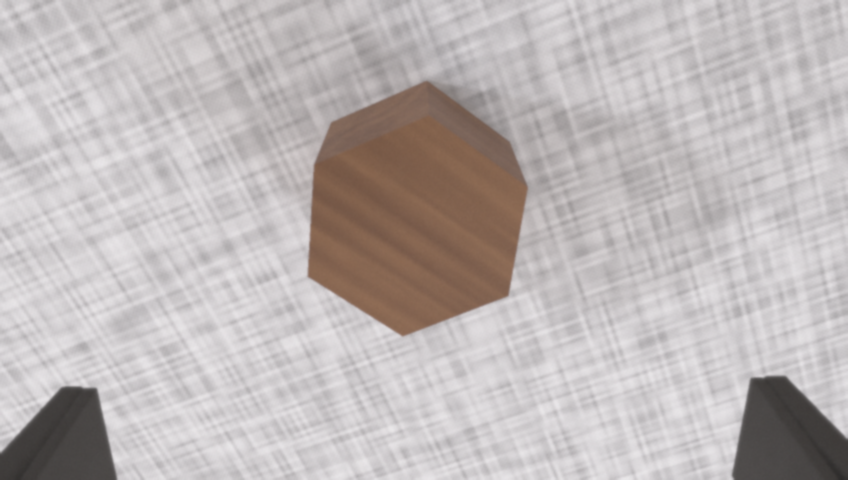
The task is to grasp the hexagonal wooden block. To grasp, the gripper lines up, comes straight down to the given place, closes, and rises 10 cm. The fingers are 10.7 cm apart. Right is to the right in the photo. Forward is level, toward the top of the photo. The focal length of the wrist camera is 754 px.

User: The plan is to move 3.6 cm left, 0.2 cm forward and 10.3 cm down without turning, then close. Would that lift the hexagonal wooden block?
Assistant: No.

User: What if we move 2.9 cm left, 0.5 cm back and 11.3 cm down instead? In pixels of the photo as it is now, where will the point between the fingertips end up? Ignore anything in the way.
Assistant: (327, 214)

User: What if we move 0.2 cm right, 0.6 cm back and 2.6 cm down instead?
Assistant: (433, 376)

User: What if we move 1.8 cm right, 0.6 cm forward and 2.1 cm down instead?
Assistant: (516, 336)

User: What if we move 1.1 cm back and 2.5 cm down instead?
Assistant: (423, 398)
